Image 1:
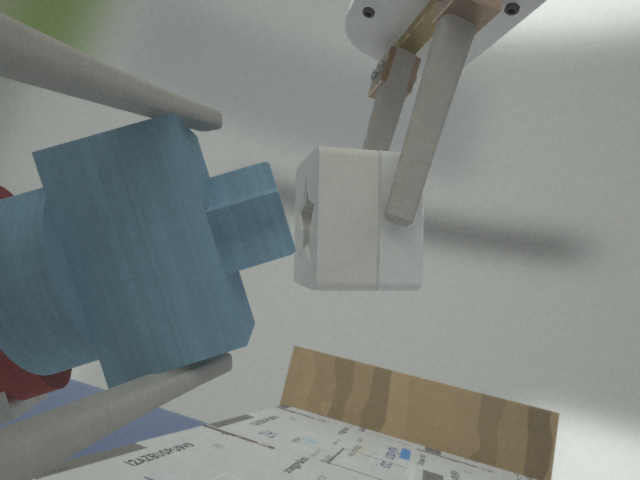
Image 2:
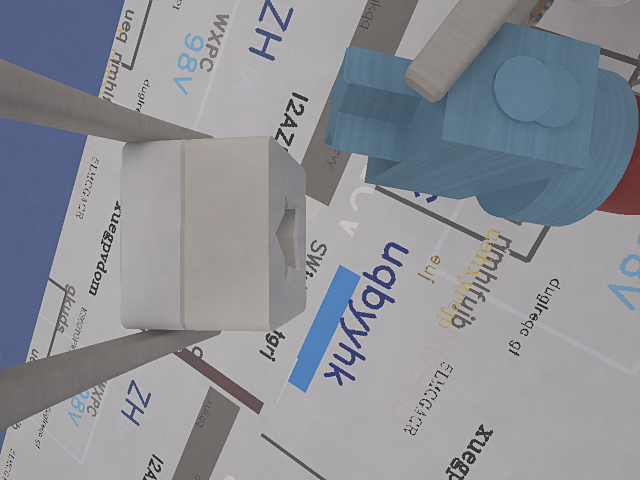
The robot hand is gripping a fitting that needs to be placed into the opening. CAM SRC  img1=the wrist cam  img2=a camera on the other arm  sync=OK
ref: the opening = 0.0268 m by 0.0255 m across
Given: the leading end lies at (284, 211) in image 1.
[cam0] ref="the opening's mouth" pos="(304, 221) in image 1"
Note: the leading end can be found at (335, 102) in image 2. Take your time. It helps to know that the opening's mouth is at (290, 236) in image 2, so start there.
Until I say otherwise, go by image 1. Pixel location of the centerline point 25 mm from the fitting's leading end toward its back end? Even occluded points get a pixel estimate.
(190, 239)

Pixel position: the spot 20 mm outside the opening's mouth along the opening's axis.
(245, 219)

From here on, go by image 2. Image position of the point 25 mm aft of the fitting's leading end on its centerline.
(428, 121)

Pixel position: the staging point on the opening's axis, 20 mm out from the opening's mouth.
(369, 235)

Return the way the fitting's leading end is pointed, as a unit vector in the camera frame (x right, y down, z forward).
[-0.97, -0.15, -0.17]

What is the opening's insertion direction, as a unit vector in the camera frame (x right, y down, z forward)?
[-0.99, 0.01, 0.15]

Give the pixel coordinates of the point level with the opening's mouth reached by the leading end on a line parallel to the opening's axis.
(289, 104)

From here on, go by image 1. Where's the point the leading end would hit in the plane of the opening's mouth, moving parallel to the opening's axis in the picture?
(328, 212)

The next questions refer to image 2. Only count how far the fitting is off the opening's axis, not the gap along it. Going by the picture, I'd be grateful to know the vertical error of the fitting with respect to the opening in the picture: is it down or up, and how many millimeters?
Up, 33.2 mm

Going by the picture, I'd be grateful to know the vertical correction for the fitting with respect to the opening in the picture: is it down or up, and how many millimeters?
Down, 33.2 mm

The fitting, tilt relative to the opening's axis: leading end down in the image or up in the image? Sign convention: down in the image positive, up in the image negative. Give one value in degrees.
-12

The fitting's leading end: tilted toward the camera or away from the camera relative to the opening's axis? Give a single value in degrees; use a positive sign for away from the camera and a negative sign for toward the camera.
-17

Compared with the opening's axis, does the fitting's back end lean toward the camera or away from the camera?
away

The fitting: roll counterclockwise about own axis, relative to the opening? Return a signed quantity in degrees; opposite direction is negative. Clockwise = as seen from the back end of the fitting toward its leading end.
-1

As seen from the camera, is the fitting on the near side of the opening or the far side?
far
